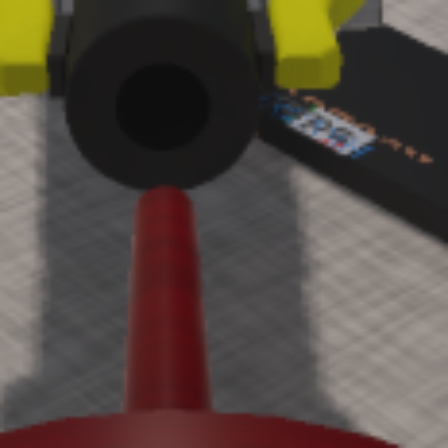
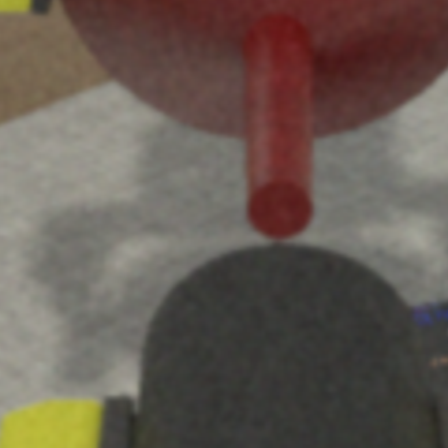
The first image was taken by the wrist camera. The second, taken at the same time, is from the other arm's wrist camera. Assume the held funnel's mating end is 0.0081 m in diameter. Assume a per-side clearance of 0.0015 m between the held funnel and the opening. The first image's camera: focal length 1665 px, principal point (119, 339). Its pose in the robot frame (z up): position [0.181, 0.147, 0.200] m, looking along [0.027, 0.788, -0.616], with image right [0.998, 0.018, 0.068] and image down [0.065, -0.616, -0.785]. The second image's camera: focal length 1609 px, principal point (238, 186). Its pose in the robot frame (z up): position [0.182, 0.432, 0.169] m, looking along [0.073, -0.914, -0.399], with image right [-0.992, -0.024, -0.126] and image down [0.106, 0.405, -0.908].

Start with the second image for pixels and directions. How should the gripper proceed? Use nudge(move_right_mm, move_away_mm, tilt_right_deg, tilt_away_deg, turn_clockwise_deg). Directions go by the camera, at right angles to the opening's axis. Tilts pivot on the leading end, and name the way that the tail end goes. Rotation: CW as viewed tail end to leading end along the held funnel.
nudge(0.0, -0.2, 0, 0, 0)
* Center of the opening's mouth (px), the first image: (162, 107)
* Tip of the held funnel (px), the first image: (164, 214)
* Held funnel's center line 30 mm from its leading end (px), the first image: (167, 380)
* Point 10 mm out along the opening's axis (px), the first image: (163, 146)
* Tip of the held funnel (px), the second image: (280, 210)
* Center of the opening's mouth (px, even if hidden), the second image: (282, 361)
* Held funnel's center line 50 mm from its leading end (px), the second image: (277, 13)
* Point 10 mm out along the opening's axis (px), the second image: (281, 295)
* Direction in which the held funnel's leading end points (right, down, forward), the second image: [-0.02, 0.47, -0.88]
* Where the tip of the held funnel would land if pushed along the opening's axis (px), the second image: (282, 363)
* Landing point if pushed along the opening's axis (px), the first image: (162, 109)
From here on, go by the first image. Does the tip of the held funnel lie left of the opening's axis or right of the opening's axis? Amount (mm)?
0.0 mm
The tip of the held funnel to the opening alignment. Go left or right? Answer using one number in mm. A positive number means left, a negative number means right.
0.0
